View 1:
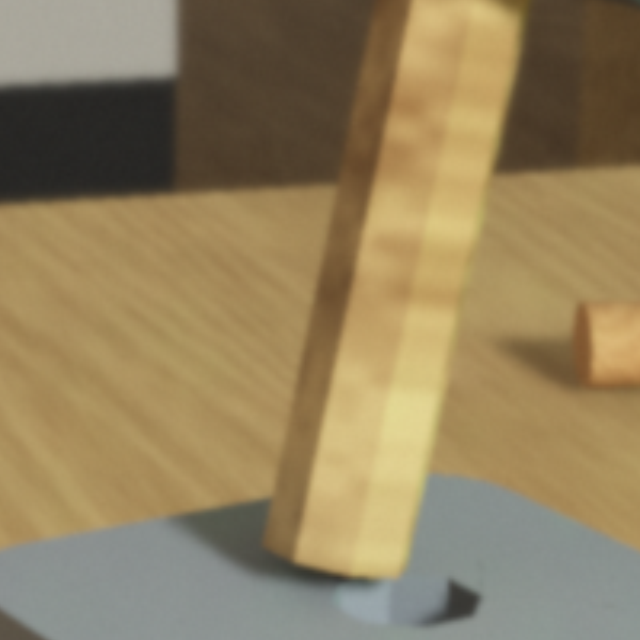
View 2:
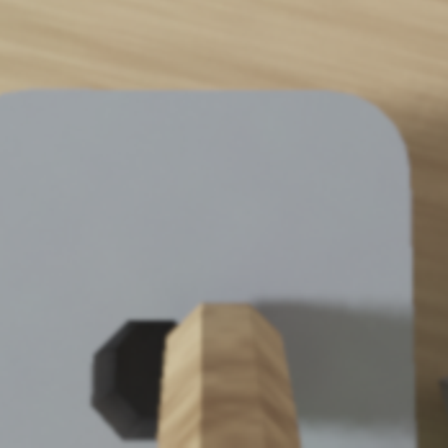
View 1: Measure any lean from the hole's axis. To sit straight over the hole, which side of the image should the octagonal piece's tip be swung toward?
Right

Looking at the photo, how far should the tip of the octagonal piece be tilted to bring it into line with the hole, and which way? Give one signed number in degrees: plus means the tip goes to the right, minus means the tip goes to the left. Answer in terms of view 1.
10°

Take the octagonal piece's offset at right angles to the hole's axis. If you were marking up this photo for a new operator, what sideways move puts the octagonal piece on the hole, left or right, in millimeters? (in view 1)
Right, 6 mm

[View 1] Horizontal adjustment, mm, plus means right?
6 mm

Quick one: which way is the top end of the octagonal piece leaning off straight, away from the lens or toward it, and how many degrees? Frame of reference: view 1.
Away from the lens, 9°

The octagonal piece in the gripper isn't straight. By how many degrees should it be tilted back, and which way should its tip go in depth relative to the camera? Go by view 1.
9°, tip away from the camera

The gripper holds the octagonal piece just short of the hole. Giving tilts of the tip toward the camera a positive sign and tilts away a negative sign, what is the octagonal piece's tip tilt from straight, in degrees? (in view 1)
+9°

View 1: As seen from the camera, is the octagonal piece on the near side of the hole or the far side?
far
